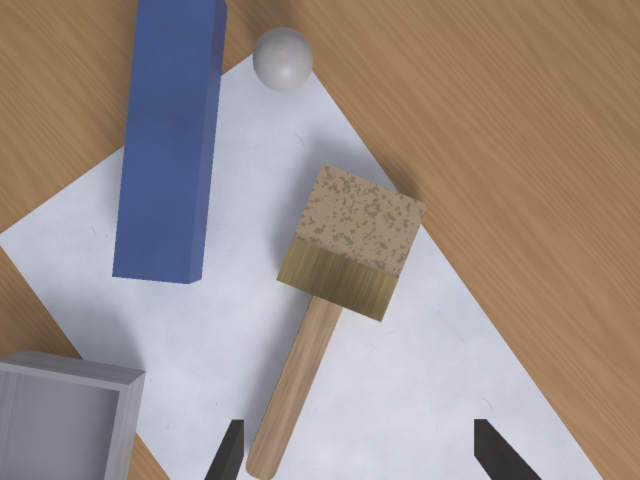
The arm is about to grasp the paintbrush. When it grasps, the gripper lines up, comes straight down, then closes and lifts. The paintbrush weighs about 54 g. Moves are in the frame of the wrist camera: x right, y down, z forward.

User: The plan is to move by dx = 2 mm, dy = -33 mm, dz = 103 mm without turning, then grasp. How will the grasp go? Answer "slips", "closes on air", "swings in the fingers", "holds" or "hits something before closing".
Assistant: holds
